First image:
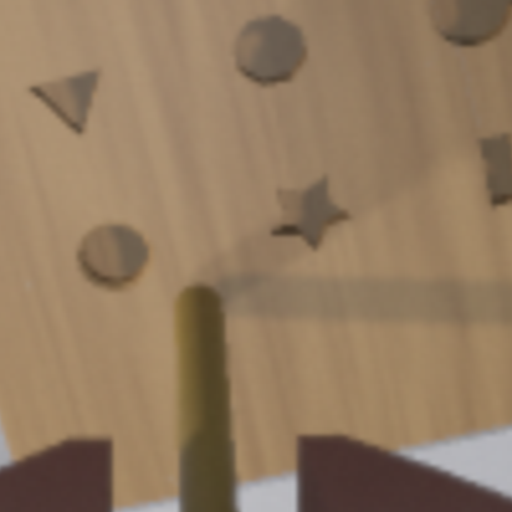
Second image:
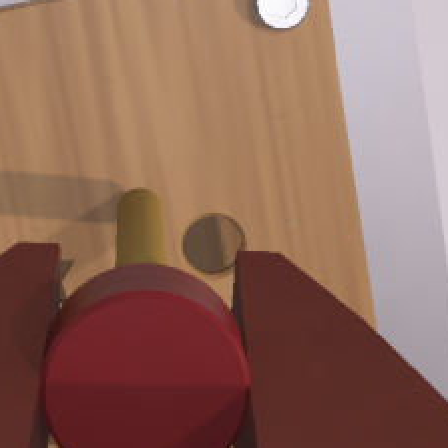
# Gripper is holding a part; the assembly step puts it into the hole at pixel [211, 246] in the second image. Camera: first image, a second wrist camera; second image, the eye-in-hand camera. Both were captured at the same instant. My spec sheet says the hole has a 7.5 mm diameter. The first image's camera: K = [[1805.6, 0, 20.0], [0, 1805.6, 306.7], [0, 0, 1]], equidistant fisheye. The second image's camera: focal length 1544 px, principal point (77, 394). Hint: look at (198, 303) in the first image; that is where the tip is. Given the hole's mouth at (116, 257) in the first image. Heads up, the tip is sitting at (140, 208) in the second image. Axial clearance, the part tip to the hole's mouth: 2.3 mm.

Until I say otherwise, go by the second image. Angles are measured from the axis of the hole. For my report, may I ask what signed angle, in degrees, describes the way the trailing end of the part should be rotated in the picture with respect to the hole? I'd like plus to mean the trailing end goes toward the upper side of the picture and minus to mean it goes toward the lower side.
+2°
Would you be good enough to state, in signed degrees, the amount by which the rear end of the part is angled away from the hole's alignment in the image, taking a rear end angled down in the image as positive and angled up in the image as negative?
+2°
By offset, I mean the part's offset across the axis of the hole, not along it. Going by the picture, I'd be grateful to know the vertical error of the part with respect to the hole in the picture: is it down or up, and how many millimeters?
Up, 5.2 mm
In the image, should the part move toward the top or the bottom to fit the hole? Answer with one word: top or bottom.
bottom
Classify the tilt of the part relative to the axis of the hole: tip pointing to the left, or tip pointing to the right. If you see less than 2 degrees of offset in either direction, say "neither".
neither
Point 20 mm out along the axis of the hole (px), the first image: (115, 343)
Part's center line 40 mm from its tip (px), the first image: (208, 490)
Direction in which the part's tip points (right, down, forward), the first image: [0.06, -0.44, 0.90]
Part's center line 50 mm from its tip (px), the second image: (143, 324)
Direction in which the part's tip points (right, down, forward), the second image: [0.03, -0.33, 0.94]
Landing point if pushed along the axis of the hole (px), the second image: (140, 205)
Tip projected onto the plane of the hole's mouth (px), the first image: (197, 294)
